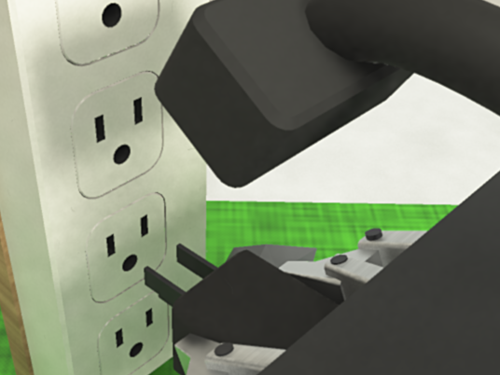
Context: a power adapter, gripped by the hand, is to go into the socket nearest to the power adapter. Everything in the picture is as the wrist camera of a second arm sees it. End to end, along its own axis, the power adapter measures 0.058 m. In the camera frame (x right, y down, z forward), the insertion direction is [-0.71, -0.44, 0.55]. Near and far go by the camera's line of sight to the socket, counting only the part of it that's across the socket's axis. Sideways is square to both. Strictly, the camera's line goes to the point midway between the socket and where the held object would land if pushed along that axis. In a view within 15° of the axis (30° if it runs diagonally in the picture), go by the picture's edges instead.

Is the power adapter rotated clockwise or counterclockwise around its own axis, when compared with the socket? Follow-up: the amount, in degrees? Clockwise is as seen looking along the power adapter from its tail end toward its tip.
counterclockwise, 0.4 degrees
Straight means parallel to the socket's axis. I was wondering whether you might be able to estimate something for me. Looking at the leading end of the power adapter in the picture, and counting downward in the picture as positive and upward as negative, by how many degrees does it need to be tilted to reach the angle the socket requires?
-2.4°
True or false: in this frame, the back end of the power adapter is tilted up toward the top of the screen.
True
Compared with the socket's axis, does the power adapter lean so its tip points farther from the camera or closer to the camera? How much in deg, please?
closer, 1.6 degrees
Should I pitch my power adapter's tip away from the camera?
Yes.
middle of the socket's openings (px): (128, 248)
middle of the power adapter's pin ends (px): (162, 276)
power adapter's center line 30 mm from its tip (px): (241, 330)
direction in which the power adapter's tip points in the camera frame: [-0.74, -0.42, 0.52]
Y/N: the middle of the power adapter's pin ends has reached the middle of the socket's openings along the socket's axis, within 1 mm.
no
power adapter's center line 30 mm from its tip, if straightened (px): (237, 333)
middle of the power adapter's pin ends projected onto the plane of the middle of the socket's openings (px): (127, 249)
